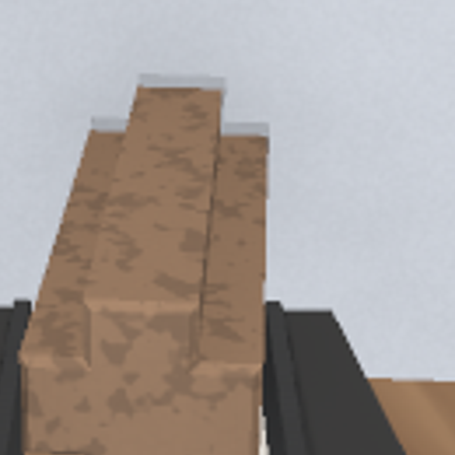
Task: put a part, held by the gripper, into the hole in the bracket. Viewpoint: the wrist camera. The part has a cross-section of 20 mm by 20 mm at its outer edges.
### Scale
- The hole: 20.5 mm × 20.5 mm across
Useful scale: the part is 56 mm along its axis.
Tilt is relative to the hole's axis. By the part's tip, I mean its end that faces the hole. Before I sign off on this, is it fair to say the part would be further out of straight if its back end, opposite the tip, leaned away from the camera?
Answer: Yes

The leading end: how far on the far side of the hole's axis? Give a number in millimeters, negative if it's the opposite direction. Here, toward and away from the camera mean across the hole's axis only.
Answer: 0.0

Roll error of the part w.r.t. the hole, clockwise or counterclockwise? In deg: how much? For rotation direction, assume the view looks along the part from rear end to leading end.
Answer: Counterclockwise, 1°

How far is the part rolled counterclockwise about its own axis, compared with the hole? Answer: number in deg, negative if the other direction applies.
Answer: 1

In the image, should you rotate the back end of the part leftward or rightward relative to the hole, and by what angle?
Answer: Rightward, 2°

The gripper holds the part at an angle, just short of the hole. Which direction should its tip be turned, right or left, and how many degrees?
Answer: Left, 2 degrees
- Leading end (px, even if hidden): (178, 169)
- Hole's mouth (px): (178, 161)
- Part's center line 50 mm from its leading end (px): (144, 381)
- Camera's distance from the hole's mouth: 18.6 cm
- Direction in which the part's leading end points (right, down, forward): [0.08, -0.42, 0.90]
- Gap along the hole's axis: 2.9 mm
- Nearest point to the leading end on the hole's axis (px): (178, 169)
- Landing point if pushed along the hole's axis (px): (178, 161)
